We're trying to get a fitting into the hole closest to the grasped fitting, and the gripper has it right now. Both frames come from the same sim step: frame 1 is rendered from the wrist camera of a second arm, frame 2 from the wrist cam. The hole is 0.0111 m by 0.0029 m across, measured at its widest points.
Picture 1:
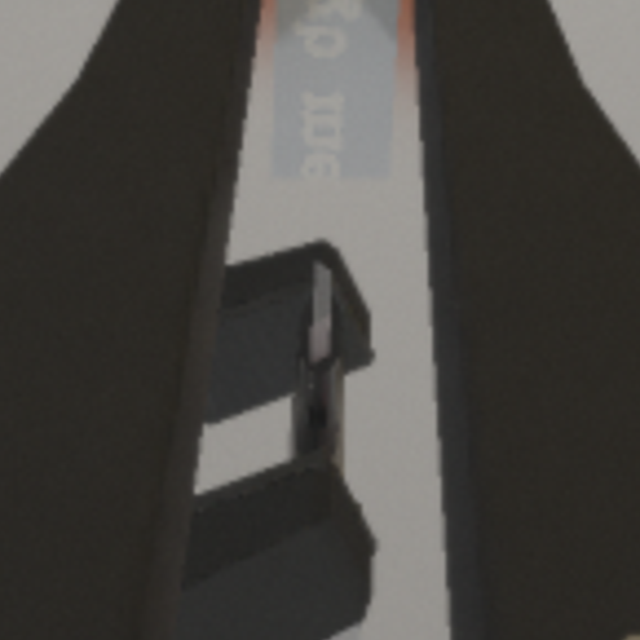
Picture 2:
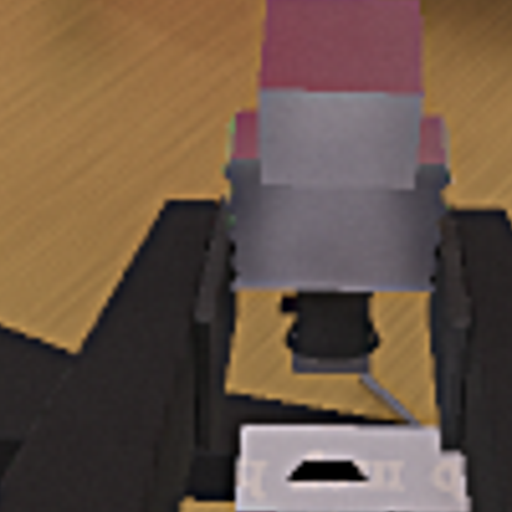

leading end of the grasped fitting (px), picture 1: (322, 291)
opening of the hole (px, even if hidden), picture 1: (329, 101)
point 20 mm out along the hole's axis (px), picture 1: (324, 247)
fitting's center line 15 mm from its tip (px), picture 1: (318, 393)
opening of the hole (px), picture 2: (327, 470)
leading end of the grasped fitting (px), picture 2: (331, 366)
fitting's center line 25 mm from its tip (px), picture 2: (335, 240)
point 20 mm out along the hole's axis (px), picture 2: (330, 393)
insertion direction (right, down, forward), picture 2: [-0.07, 0.73, 0.68]
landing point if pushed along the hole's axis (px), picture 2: (327, 470)
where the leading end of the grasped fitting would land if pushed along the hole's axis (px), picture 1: (329, 101)
